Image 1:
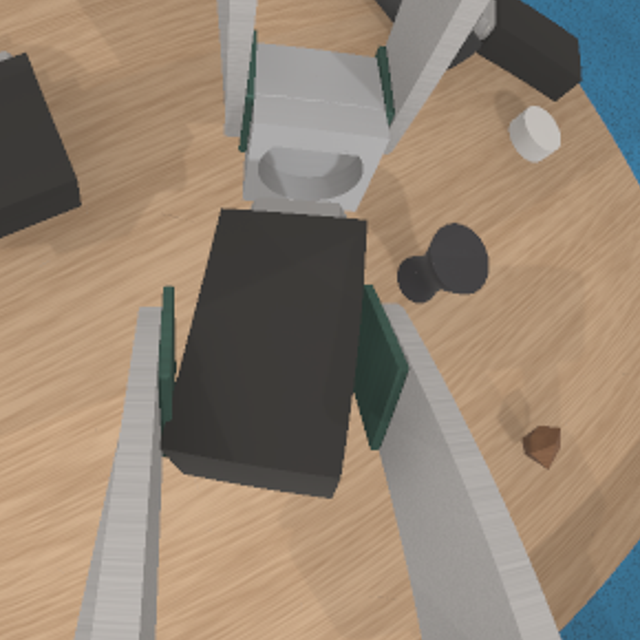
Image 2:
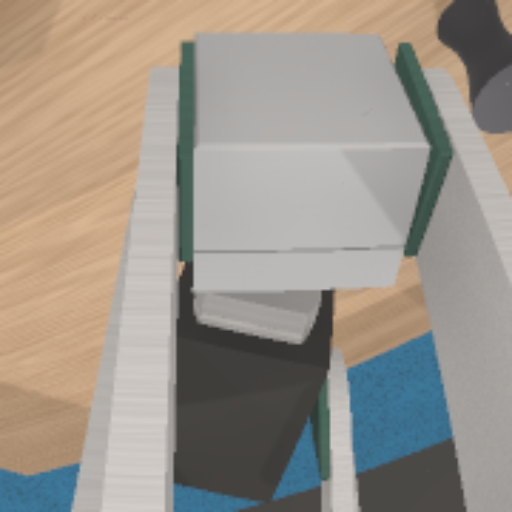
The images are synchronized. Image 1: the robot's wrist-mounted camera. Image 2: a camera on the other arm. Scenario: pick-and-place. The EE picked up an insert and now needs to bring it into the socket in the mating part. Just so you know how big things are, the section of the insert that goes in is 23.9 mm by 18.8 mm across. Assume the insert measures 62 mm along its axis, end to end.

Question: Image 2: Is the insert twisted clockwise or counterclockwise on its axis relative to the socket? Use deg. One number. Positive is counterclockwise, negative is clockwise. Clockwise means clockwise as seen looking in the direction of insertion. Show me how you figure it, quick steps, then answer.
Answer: Across its tip, its midline runs from (203, 268) to (319, 292)
Matched to the socket, that would run from (202, 276) to (319, 284)
So it's rolled about 12° counterclockwise
Answer: +12
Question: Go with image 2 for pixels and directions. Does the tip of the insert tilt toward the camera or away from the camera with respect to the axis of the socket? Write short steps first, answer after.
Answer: Tip at (261, 281)
50 mm back along its center line: (220, 427)
If it were straight, that would be at (246, 413)
The difference has a component of 18.2 px toward the camera
At about 3.48 px/mm, that's 18.2 / 3.48 = 5.2 mm
Its tail end leans asin(5.2 / 50) = 6° that way, so its tip points away from the camera
Answer: away
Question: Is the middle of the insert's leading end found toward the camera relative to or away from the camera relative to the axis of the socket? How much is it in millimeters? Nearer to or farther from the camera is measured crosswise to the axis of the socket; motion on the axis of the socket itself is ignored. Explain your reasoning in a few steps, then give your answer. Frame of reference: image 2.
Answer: Image 2: tip at (261, 281), socket at (285, 221)
Image 1: tip at (298, 217), socket at (310, 171)
Let g be the gap along the axis, d the offset away from image 2's camera, and s the offset to the right in image 2
s ≈ -3.1 mm
In image 2 it looks 11.9 mm out along the axis: 0.73 g - 0.69 d - 0.01 s = 11.9
In image 1 it looks 10.9 mm out along the axis: 0.8 g + 0.6 d + 0.02 s = 10.9
Solving: g = 14.8 mm, d = -1.5 mm
Answer: toward, 1.5 mm
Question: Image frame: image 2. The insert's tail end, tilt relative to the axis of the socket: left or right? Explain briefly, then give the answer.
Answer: Tip at (261, 281)
50 mm back along its center line: (220, 427)
If it were straight, that would be at (246, 413)
The difference has a component of 23.7 px left
At about 4.22 px/mm, that's 23.7 / 4.22 = 5.6 mm
Its tail end leans asin(5.6 / 50) = 6° that way, so its tip points right
Answer: left
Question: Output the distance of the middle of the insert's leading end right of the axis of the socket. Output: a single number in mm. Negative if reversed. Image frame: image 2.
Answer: -3.1
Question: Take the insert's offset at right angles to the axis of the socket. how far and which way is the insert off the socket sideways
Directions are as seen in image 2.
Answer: 3.1 mm left
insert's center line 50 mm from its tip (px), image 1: (264, 419)
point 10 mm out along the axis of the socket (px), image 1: (311, 204)
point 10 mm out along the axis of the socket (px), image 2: (280, 259)
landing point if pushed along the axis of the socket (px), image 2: (267, 225)
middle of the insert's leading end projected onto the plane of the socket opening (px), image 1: (298, 167)
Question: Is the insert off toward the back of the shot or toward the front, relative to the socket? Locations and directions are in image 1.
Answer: Toward the front
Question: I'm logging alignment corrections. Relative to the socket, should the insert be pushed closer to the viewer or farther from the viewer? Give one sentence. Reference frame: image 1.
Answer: It should be pushed farther from the viewer.
